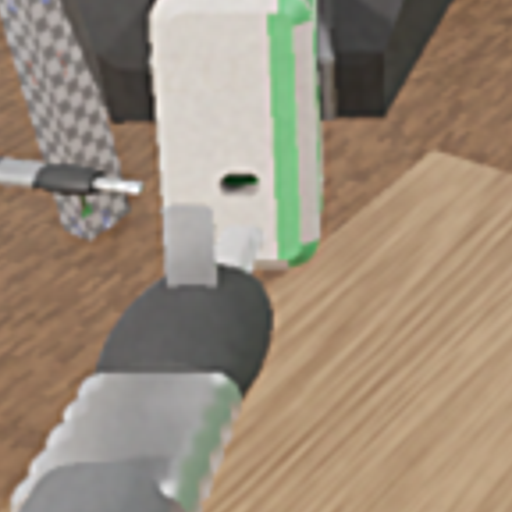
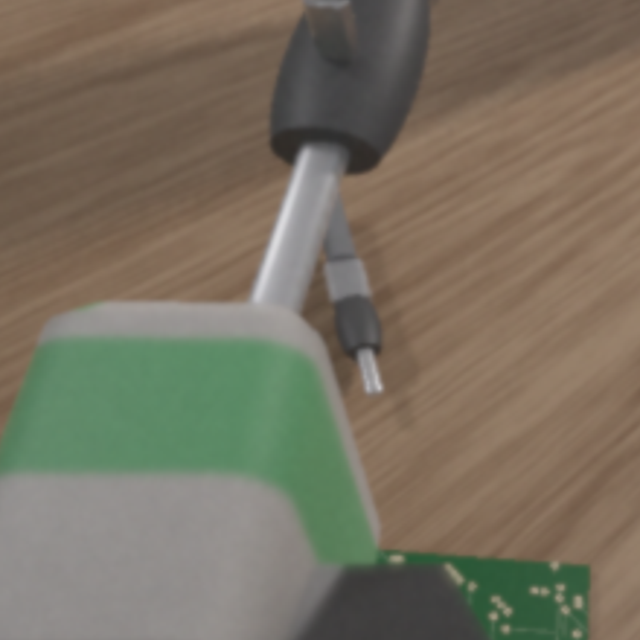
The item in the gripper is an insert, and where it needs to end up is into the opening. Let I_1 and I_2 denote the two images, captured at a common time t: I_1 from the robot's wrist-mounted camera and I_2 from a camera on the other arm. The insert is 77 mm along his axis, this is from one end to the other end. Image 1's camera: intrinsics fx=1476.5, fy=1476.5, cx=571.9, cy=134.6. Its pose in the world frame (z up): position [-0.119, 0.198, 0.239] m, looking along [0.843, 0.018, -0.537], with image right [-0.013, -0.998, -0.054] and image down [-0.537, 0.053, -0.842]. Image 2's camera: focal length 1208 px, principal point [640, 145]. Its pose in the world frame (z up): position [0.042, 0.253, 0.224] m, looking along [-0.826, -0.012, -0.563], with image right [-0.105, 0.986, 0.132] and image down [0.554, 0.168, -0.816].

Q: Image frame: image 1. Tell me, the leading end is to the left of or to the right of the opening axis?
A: right
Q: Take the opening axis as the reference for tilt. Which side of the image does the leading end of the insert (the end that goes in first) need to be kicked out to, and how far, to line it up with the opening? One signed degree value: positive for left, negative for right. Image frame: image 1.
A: 6.0°
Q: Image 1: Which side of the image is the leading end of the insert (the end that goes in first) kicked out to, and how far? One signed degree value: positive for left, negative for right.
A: -6.0°
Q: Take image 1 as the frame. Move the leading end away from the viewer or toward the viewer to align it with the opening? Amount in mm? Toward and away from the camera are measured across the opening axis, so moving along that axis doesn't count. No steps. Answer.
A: 0.4 mm toward
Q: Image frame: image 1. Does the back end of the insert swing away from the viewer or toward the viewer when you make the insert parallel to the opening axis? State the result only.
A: away
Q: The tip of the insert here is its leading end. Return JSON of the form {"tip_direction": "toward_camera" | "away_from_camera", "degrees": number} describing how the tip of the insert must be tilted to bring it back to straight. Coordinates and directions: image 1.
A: {"tip_direction": "toward_camera", "degrees": 1.7}
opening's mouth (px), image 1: [239, 185]
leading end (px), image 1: [243, 236]
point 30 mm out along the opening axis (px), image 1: [209, 329]
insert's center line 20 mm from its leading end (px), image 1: [196, 330]
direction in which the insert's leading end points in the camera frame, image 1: [-0.04, -0.27, 0.96]
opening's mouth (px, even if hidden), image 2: [252, 455]
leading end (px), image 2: [272, 313]
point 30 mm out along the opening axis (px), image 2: [333, 103]
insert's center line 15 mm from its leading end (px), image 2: [328, 142]
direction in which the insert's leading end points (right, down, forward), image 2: [-0.09, 0.77, -0.63]
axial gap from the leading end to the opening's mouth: 10.9 mm
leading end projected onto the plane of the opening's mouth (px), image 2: [237, 460]
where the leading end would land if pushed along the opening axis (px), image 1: [252, 191]
